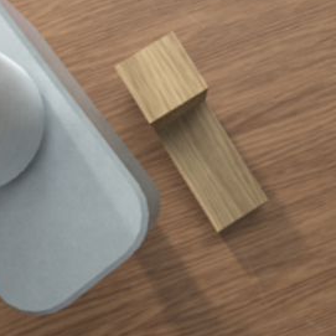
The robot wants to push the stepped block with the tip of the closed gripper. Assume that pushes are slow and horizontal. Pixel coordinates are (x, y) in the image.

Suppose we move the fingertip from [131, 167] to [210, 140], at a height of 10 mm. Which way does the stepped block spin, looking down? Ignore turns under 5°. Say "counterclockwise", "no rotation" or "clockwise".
counterclockwise
